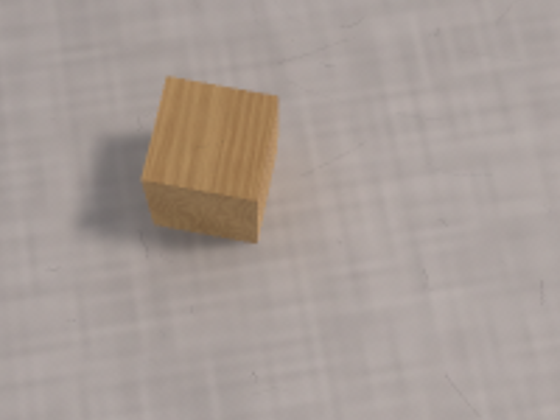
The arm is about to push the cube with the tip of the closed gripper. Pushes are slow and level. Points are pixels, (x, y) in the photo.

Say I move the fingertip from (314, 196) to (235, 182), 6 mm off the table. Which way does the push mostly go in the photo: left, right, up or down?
left

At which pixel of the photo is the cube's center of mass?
(213, 163)

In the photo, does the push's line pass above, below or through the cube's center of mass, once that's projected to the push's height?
Through it

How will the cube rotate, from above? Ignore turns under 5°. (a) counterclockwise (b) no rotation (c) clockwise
b
